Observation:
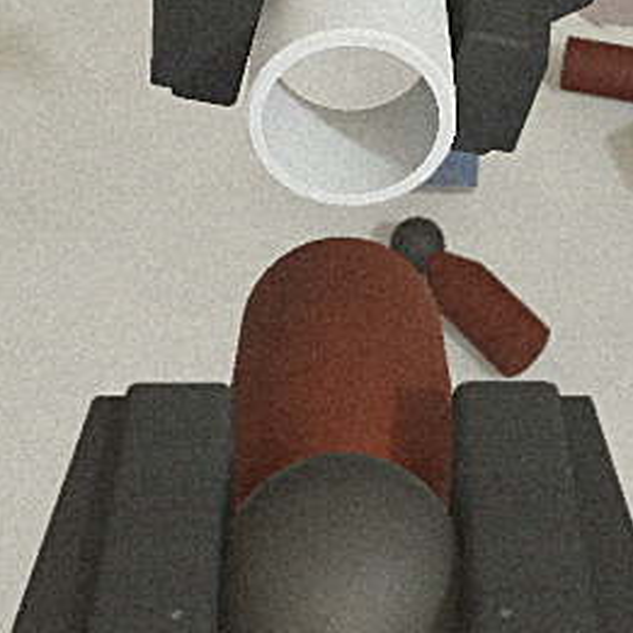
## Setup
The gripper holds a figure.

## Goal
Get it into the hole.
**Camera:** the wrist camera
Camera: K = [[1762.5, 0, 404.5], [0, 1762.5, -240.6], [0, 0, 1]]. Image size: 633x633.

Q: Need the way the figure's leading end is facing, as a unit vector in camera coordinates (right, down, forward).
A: [-0.04, -0.03, 1.00]
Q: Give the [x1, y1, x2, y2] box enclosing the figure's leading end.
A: [246, 241, 434, 427]
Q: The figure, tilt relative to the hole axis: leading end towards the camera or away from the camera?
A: Away
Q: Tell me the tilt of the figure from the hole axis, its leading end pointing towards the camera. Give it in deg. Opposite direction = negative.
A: -22
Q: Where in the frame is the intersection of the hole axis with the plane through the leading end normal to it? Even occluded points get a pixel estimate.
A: (351, 309)
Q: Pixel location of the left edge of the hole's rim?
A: (261, 121)
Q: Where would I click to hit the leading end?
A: (340, 334)
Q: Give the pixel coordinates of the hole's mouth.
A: (350, 121)
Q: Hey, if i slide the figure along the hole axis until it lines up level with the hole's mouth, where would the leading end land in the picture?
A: (342, 143)
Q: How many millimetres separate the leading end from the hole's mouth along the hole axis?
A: 26.4 mm
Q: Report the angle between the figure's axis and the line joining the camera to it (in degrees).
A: 20°
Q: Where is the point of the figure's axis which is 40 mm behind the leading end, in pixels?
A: (341, 570)
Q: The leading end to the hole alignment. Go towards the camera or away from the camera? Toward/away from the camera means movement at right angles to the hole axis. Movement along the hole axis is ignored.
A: Towards
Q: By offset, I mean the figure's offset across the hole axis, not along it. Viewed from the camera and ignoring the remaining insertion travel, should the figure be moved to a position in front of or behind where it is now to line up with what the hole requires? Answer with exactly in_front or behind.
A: in_front
